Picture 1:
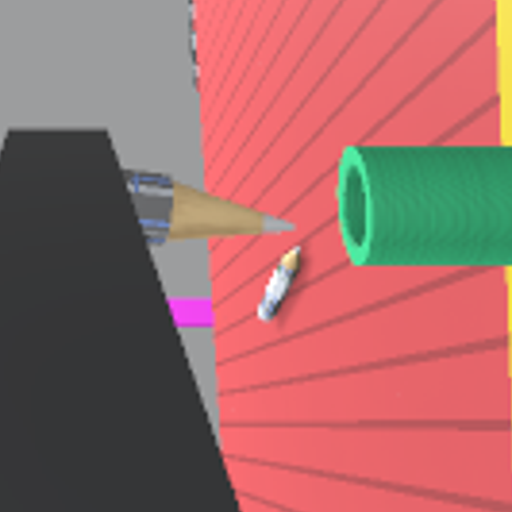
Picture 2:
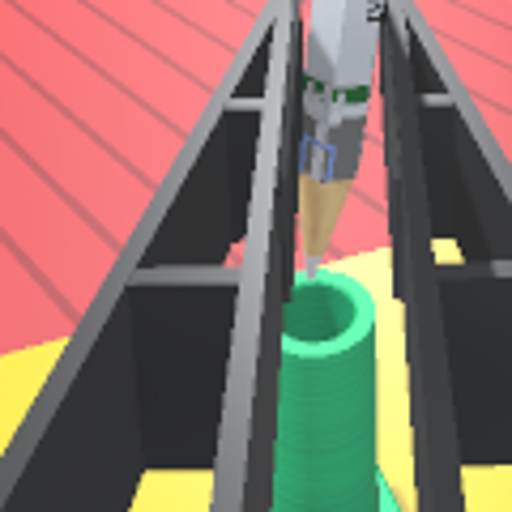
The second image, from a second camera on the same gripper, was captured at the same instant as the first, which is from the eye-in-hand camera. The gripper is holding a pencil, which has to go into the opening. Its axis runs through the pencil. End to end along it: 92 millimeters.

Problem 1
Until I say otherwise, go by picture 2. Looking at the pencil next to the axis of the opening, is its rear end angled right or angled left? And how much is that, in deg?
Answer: right, 8.4 degrees

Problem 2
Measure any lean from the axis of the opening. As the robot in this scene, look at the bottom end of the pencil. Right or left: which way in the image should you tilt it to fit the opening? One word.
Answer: right

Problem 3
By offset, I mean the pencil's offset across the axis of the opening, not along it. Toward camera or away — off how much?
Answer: 6 mm toward the camera.

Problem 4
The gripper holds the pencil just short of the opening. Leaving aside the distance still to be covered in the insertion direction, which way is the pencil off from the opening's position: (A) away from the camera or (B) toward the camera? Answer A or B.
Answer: B

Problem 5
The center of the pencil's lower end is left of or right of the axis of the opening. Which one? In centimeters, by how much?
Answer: 0.0 cm

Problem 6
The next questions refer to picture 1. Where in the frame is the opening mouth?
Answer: x=353, y=205

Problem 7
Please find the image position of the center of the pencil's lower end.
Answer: x=293, y=227

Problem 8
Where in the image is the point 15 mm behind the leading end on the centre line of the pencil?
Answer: x=187, y=213

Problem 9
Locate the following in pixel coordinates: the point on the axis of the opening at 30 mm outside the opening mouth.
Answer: x=147, y=205

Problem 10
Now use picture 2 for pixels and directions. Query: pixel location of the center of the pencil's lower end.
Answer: x=310, y=278

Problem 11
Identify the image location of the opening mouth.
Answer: x=315, y=310

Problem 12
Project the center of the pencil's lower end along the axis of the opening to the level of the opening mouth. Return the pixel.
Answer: x=312, y=340

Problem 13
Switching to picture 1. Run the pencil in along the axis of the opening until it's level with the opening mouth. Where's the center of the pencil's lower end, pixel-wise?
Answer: x=364, y=227
